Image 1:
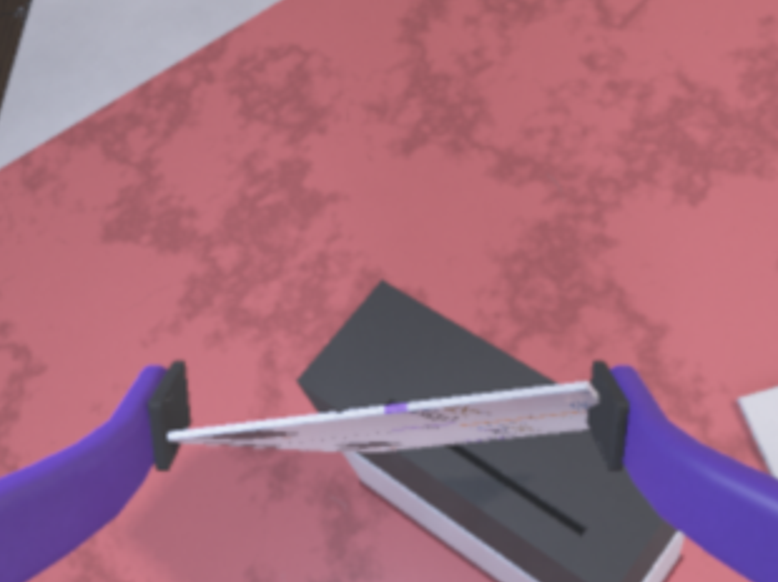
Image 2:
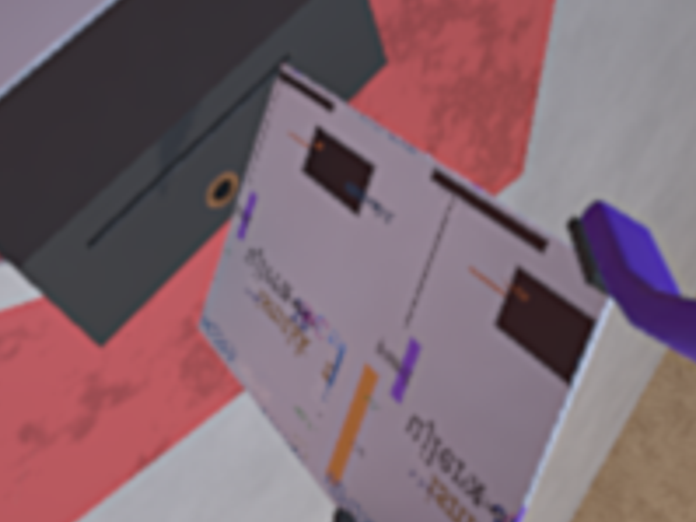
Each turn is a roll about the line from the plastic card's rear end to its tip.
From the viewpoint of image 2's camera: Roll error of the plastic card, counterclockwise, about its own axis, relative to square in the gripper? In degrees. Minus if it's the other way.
5.6
